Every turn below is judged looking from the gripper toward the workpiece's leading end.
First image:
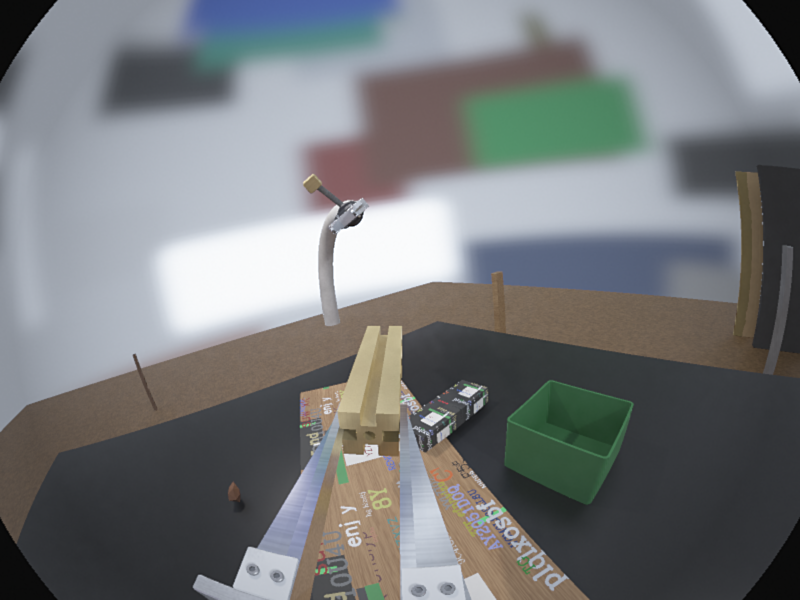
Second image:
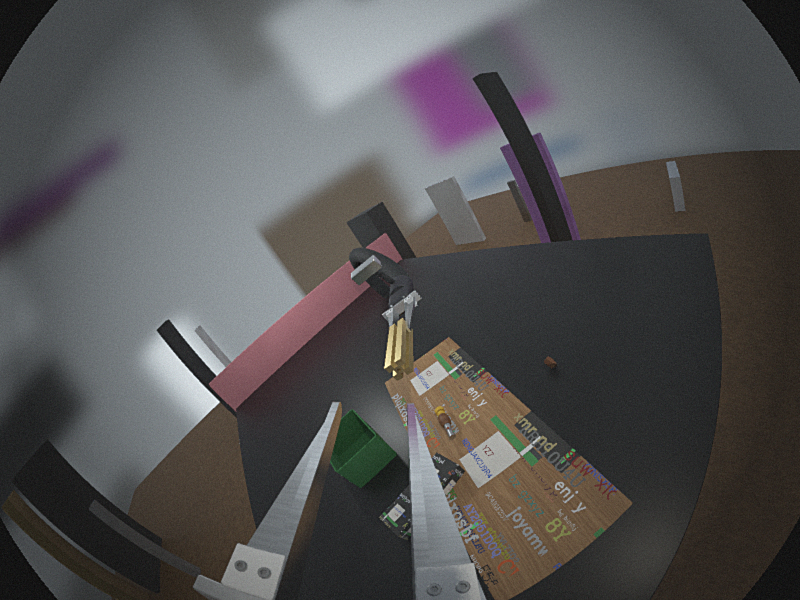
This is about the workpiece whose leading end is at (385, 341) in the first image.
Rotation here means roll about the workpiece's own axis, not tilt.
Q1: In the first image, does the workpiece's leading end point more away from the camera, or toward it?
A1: away
